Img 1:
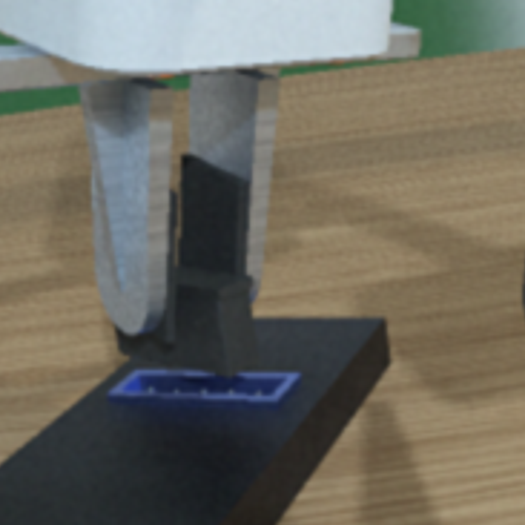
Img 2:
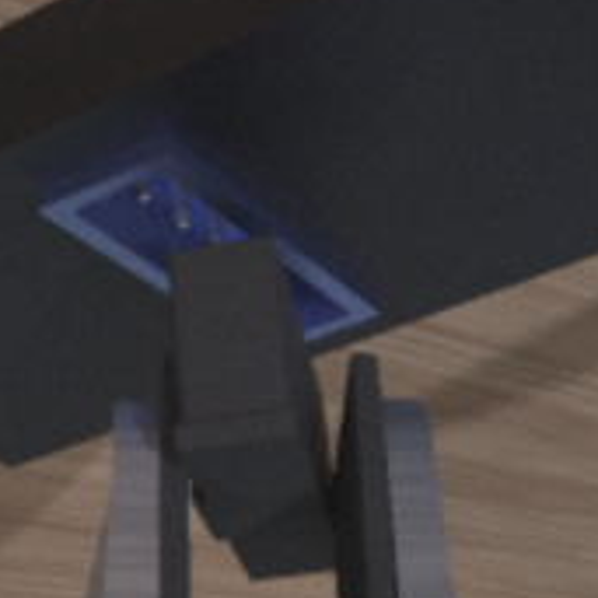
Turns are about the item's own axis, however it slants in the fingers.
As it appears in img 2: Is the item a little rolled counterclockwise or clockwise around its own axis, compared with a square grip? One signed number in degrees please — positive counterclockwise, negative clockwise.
12

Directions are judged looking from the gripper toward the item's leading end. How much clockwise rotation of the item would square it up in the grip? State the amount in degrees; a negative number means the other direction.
12

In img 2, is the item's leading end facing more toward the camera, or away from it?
Away
